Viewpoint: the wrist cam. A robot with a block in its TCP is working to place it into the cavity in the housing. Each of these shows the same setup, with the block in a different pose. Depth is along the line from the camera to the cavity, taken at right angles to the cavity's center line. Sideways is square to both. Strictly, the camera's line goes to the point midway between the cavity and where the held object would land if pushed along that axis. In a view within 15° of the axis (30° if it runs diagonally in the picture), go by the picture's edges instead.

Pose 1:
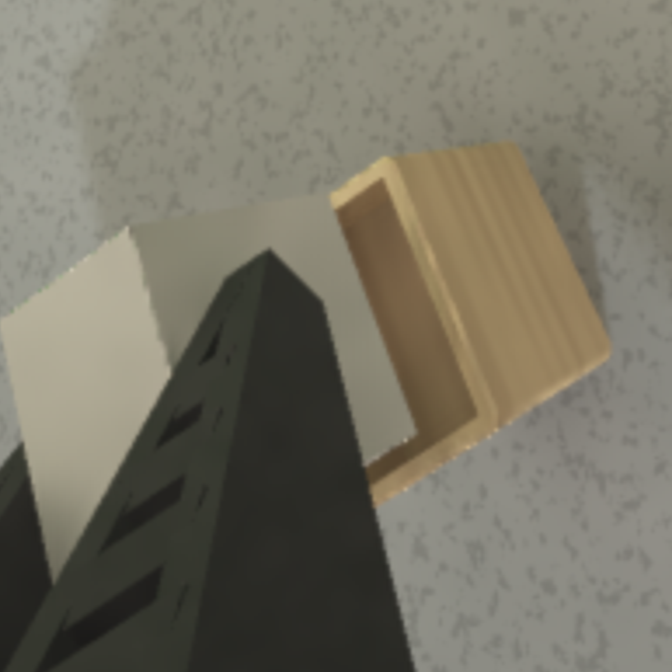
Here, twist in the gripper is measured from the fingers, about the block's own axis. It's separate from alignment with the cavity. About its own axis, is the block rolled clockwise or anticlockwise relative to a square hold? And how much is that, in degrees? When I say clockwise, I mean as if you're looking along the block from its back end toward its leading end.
0.0 deg

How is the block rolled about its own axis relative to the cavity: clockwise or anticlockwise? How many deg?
0.0 deg

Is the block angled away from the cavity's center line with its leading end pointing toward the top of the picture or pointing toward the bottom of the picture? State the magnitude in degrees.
0.0 deg
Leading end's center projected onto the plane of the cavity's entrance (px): [366, 325]

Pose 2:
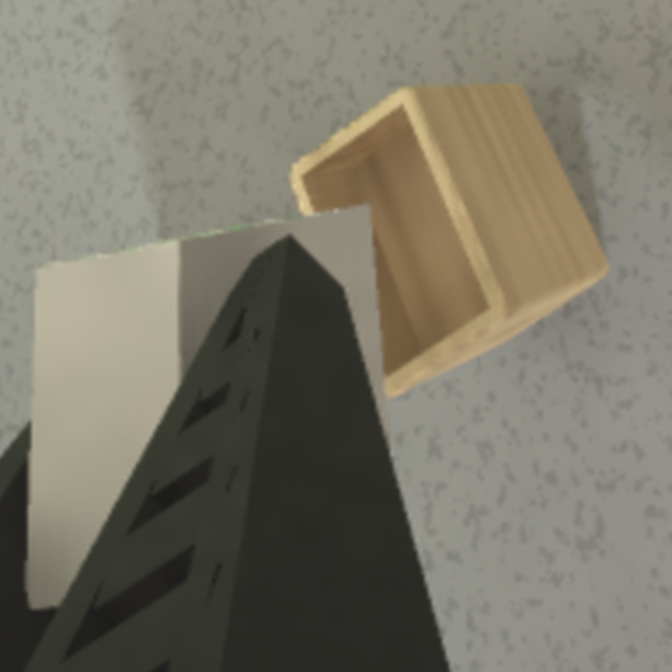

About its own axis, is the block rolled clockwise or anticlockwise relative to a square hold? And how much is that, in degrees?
20.7 deg clockwise

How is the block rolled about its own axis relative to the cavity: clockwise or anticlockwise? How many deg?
20.7 deg clockwise

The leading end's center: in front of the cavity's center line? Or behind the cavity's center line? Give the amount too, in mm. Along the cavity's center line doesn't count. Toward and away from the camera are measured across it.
2 mm in front

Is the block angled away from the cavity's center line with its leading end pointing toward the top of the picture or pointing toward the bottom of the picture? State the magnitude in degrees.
0.0 deg
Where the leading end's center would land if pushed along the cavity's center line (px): [423, 303]

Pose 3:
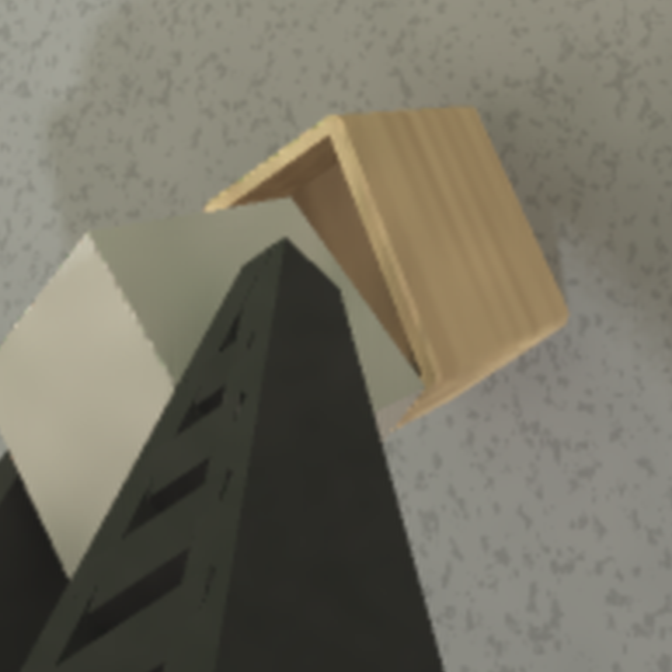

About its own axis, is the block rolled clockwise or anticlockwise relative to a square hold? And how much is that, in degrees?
17.3 deg anticlockwise

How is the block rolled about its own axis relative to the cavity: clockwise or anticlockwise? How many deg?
17.3 deg anticlockwise

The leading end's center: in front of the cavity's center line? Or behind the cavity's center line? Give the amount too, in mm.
1 mm in front

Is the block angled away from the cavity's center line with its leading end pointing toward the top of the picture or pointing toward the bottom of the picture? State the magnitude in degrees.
0.0 deg
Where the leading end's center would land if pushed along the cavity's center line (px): [327, 340]

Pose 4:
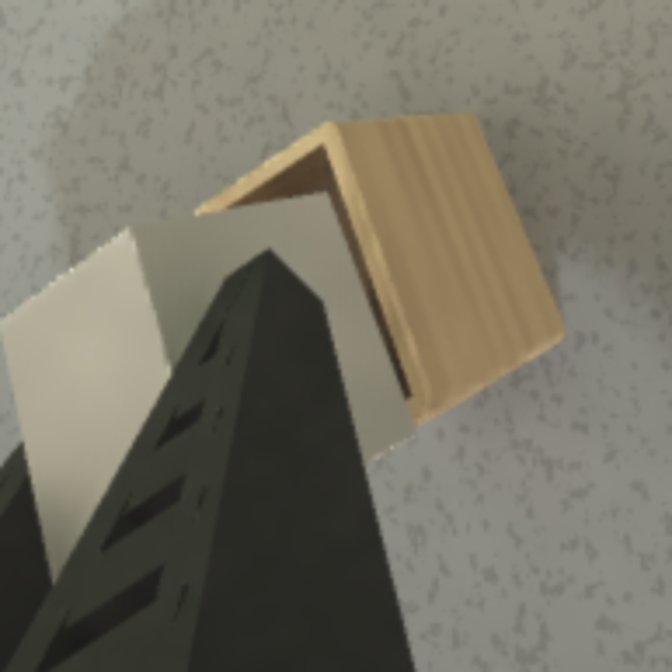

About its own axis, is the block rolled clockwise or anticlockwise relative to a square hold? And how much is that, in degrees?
0.0 deg

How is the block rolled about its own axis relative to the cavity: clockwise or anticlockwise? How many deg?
1.8 deg anticlockwise

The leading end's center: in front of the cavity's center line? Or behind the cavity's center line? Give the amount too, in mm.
1 mm in front

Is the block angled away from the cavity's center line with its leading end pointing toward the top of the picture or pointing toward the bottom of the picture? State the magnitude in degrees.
0.0 deg
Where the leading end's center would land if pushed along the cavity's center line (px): [313, 344]

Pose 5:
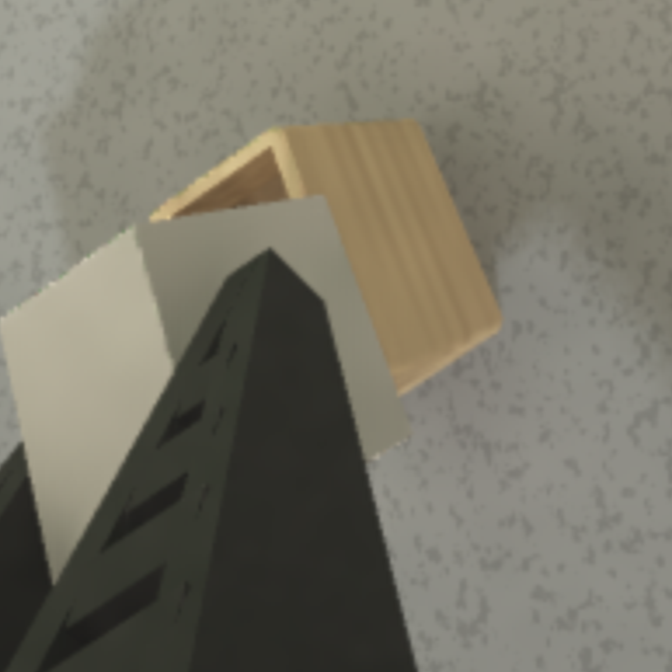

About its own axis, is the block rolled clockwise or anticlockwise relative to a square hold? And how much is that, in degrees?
0.0 deg

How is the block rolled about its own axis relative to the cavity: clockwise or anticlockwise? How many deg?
0.0 deg

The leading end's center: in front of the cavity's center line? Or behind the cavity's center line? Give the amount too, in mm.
9 mm in front

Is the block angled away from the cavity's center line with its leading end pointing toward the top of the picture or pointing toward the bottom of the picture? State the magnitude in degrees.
0.0 deg
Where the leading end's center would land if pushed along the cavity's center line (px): [339, 336]

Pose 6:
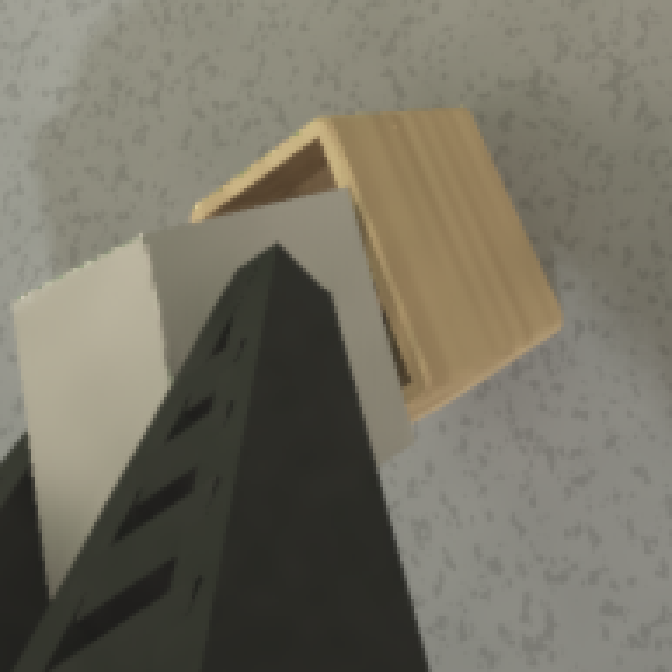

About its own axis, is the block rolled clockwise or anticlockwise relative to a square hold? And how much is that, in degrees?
8.2 deg clockwise

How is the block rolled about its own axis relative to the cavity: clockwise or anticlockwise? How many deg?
8.2 deg clockwise

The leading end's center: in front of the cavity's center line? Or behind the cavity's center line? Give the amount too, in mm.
2 mm in front

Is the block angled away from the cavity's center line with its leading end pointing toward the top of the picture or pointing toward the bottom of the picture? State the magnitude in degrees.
1.7 deg up
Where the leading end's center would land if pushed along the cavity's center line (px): [324, 333]
